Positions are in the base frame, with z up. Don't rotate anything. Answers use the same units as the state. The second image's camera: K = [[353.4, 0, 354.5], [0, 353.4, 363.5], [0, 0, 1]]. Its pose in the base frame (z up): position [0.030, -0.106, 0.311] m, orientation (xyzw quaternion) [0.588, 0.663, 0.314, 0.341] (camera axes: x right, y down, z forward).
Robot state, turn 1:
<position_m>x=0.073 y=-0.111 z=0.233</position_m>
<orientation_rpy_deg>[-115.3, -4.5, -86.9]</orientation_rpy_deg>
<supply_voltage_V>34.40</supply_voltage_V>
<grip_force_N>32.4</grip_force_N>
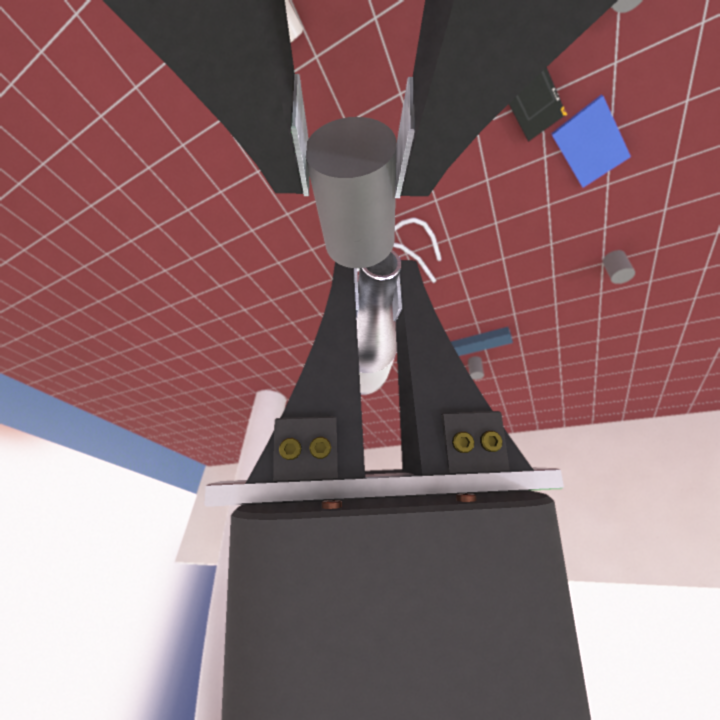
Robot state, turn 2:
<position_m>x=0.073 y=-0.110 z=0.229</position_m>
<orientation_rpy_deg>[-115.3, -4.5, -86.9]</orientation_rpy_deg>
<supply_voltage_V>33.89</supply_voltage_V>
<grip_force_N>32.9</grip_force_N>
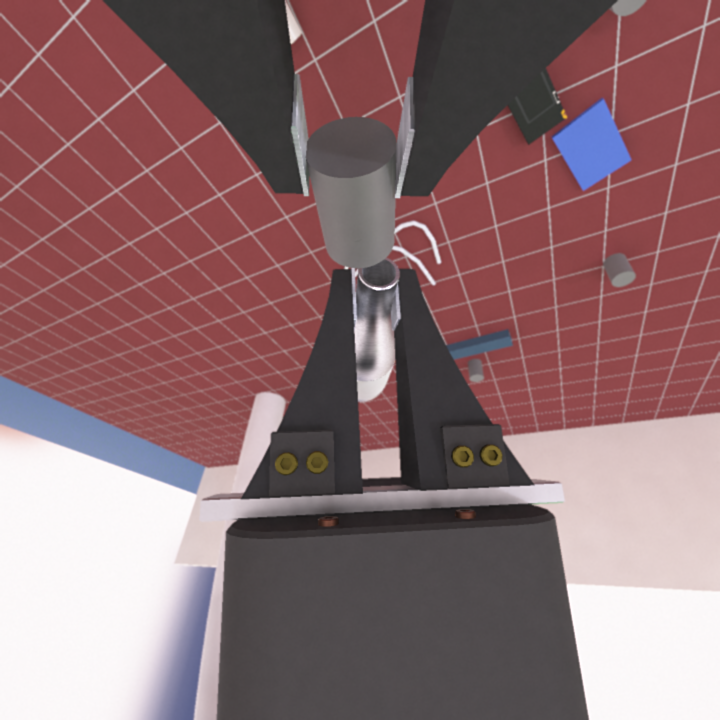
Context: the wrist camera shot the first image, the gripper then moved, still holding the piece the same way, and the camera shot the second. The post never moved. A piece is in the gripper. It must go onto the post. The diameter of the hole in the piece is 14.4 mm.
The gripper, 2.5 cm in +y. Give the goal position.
x=0.073 y=-0.085 z=0.229

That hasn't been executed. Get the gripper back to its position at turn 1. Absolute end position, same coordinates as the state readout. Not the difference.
x=0.073 y=-0.111 z=0.233

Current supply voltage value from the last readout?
33.89 V
